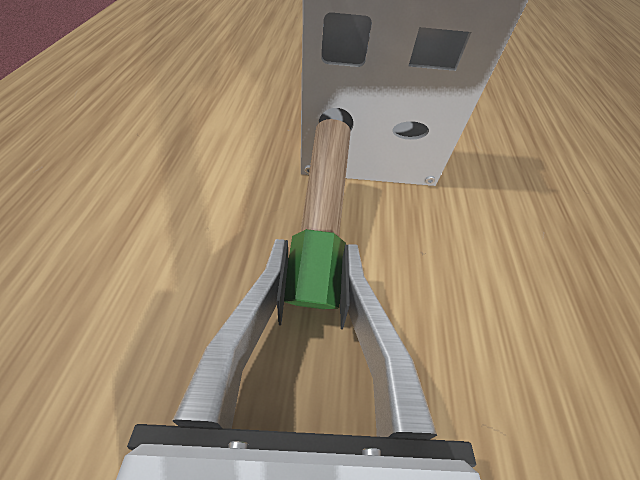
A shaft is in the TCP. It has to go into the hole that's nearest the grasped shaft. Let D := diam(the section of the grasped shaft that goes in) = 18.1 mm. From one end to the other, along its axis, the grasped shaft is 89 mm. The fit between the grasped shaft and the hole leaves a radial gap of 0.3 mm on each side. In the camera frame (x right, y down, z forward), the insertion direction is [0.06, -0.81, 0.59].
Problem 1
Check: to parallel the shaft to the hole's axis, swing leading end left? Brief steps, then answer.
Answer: Leading end at (333, 131)
50 mm back along its center line: (321, 220)
If it were straight, that would be at (329, 202)
The difference has a component of 7.3 px left
At about 2.25 px/mm, that's 7.3 / 2.25 = 3.2 mm
Its back end leans asin(3.2 / 50) = 4° that way, so its leading end points right
Final answer: yes
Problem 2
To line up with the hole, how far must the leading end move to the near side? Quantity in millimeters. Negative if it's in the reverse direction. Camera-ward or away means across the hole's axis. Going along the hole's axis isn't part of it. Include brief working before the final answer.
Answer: Leading end at (333, 131), hole at (335, 124)
Gap along the axis ≈ 6.8 mm
Pushed straight in, it lands at (333, 123)
Its miss has a component of 0.6 px to the near side
Scale that way ≈ 1.68 px/mm
Offset = 0.6 / 1.68 = 0.4 mm
Final answer: -0.4
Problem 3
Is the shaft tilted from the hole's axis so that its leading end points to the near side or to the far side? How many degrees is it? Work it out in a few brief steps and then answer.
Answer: Leading end at (333, 131)
50 mm back along its center line: (321, 220)
If it were straight, that would be at (329, 202)
The difference has a component of 22.5 px to the far side
At about 1.49 px/mm, that's 22.5 / 1.49 = 15.1 mm
Its back end leans asin(15.1 / 50) = 18° that way, so its leading end points to the near side
Final answer: near side, 18°
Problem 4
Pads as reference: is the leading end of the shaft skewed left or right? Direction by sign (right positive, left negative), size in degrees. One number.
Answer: 4
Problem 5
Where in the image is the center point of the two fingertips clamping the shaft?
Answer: (315, 256)
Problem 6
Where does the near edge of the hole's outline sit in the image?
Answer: (336, 107)
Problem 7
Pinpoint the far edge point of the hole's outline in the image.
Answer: (335, 139)
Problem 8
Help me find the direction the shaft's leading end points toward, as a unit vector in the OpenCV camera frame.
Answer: [0.12, -0.94, 0.31]
